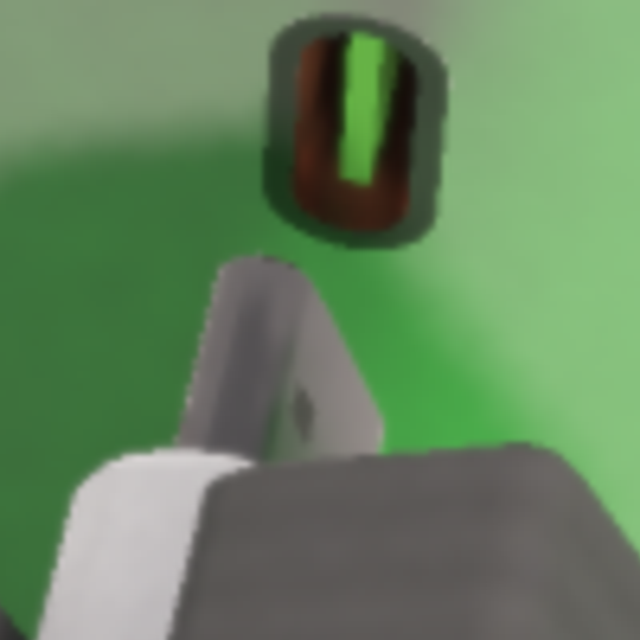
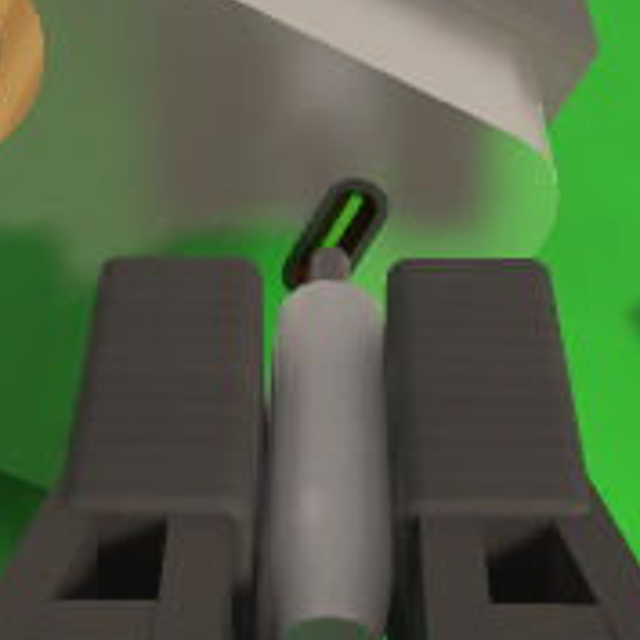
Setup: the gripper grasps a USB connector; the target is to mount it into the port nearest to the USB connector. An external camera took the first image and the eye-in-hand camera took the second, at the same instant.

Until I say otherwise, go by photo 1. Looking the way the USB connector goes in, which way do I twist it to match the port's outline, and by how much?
Clockwise, 20°
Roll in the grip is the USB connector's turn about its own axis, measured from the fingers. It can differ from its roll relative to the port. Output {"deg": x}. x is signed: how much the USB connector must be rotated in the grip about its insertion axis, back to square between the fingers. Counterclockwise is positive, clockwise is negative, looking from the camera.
{"deg": 8}
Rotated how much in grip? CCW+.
-8°
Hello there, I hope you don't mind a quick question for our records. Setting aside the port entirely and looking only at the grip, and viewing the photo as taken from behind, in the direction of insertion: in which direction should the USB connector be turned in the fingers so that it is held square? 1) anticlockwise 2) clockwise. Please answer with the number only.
1
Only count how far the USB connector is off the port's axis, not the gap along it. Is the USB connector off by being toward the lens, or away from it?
Away from the lens, 1.3 mm.
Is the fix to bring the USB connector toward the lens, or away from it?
Toward the lens, 1.3 mm.
